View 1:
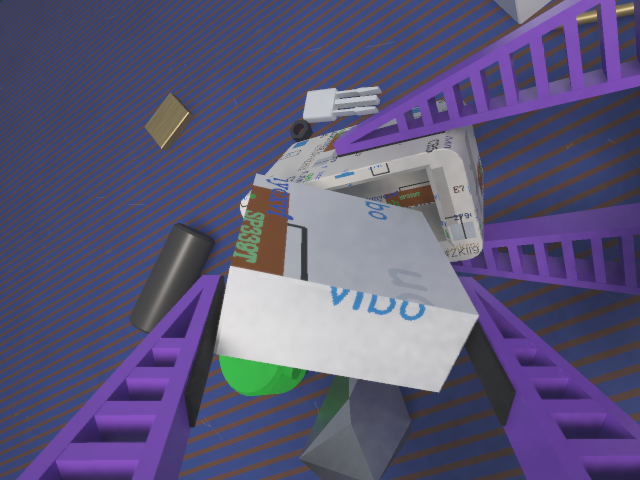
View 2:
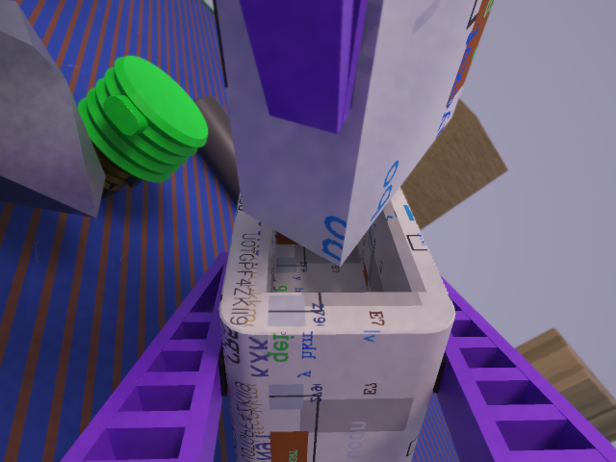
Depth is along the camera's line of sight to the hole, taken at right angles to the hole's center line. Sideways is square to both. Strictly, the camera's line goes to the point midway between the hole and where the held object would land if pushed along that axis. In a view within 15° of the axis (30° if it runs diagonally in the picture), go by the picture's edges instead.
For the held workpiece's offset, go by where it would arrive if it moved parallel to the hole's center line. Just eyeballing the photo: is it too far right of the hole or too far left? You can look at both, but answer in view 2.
It's too far right.
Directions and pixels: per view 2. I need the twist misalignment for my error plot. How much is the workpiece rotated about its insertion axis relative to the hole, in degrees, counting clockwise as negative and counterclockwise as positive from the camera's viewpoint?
-36°
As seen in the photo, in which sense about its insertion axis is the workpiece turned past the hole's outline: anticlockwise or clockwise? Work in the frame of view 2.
clockwise
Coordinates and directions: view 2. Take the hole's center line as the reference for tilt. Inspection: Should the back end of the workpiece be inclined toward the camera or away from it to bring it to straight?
The back end should be inclined 19° away from the camera.
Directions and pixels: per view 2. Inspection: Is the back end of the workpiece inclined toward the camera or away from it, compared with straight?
The back end is inclined 19° toward the camera.
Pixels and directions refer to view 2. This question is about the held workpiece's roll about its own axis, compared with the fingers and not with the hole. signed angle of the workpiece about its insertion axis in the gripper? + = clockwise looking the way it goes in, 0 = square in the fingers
+13°
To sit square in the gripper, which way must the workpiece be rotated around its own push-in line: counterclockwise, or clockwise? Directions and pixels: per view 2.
It must be rotated counterclockwise, by 13 degrees.
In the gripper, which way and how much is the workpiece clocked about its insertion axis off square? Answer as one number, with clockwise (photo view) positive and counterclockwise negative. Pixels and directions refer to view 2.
13°
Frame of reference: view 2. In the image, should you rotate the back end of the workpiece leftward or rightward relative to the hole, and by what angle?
Leftward, 2°
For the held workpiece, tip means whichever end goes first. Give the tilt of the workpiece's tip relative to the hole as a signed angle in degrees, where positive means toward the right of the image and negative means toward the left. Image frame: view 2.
-2°
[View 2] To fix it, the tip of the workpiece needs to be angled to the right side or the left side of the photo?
It needs to be angled to the right side.
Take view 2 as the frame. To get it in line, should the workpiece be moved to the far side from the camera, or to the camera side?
To the camera side, 4.3 mm.
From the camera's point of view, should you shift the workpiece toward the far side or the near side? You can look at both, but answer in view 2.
The near side
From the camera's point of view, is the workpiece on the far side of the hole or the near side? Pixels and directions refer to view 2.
The far side
